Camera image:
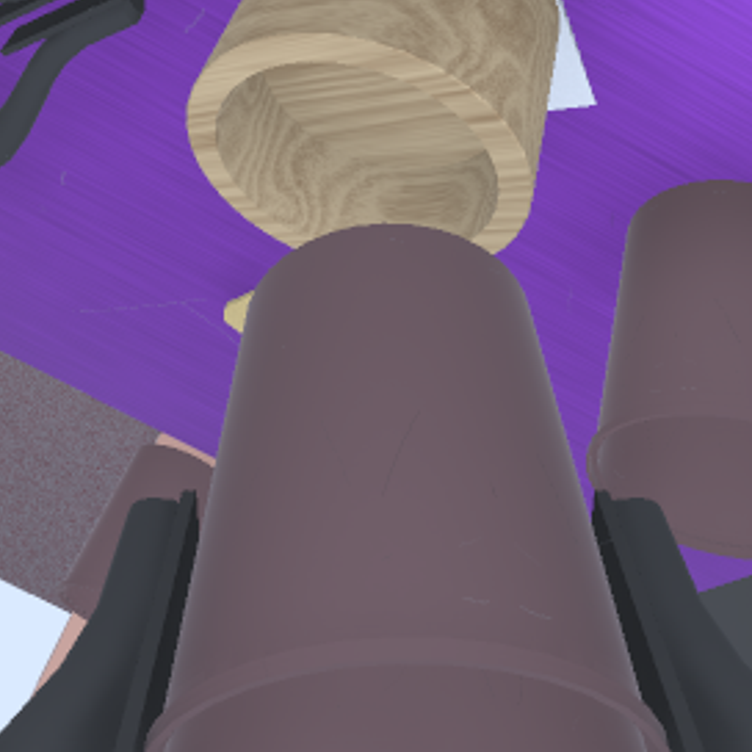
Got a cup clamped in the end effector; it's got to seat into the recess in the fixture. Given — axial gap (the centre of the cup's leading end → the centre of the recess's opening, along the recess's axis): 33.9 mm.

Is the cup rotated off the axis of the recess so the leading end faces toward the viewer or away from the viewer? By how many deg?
17° away

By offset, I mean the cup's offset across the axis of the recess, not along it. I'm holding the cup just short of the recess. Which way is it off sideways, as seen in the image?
Right.

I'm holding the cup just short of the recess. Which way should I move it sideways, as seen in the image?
Left.

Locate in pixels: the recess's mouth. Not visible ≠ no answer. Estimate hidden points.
(352, 170)

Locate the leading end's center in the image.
(387, 334)

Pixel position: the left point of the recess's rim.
(215, 127)

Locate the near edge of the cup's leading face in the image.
(415, 224)

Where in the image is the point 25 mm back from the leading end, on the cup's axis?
(392, 455)

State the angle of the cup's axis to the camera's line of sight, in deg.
47

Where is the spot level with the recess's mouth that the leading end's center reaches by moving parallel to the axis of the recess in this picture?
(426, 190)

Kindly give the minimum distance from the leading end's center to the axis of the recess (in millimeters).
15.8

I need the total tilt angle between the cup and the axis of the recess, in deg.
21
